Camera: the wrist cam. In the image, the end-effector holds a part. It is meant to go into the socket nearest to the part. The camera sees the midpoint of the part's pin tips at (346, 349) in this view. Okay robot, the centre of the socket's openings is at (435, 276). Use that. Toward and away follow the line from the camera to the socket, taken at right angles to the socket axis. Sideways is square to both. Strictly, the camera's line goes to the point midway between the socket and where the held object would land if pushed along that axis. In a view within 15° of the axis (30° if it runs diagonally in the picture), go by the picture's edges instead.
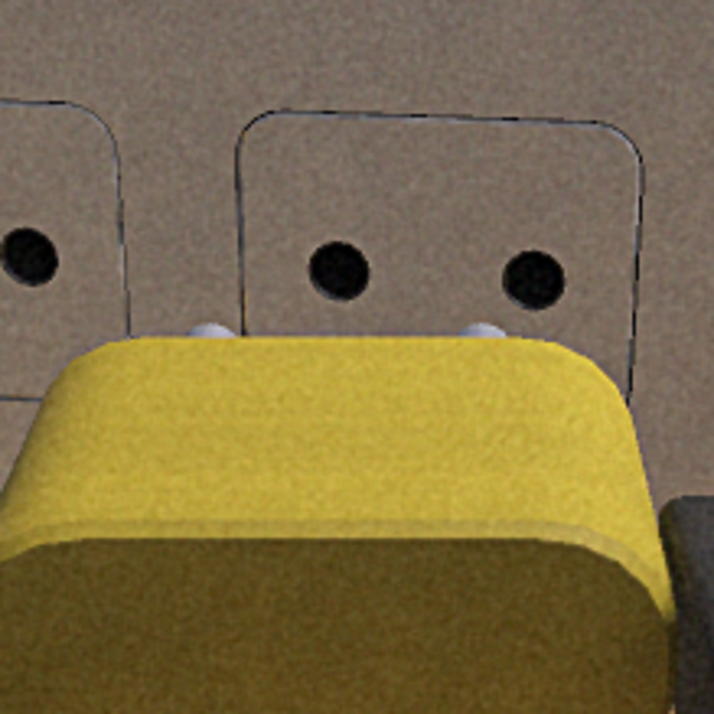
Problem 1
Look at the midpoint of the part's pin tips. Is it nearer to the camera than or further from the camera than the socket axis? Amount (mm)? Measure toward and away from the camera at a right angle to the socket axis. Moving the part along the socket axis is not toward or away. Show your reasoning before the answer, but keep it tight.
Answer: Tip at (346, 349), socket at (435, 276)
Gap along the axis ≈ 46.0 mm
Pushed straight in, it lands at (432, 181)
Its miss has a component of 84.6 px nearer to the camera
Scale that way ≈ 10.02 px/mm
Offset = 84.6 / 10.02 = 8.4 mm
Answer: 8.4 mm nearer

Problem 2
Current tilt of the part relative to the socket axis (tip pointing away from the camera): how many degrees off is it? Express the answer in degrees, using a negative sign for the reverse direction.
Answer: 0

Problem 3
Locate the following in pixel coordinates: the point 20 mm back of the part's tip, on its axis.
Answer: (333, 485)

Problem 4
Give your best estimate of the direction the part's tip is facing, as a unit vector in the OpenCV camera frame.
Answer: [0.00, -0.48, 0.88]

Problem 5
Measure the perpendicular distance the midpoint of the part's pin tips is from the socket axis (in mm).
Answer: 9.4
